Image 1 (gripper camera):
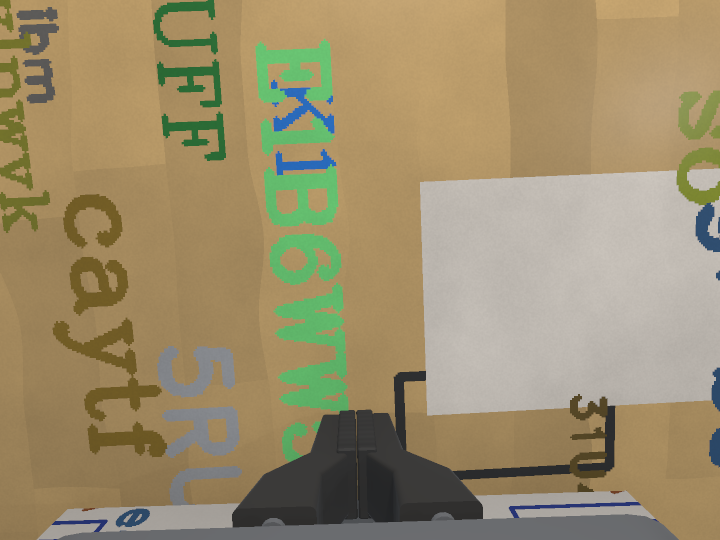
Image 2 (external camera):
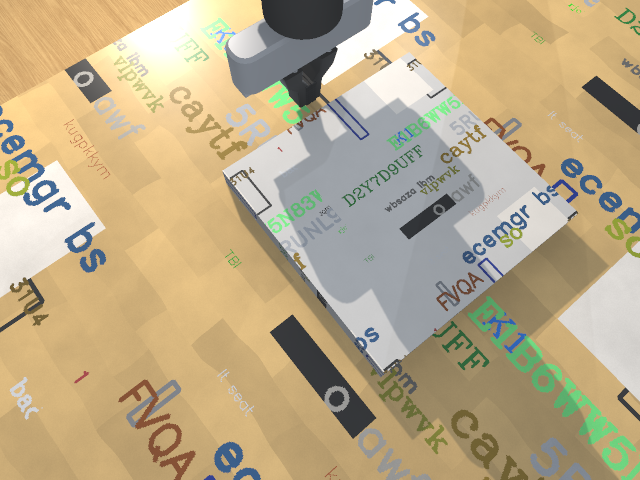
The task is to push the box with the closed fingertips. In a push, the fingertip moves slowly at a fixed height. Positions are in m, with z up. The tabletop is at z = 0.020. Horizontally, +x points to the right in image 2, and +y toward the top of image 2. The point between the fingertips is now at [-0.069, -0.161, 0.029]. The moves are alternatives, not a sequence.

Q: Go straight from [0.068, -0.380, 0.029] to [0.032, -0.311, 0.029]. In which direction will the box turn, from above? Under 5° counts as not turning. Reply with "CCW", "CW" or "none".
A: none

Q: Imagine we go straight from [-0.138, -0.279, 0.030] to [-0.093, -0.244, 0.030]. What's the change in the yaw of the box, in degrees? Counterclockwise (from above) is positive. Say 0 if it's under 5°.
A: -12

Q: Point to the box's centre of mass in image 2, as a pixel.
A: [396, 197]
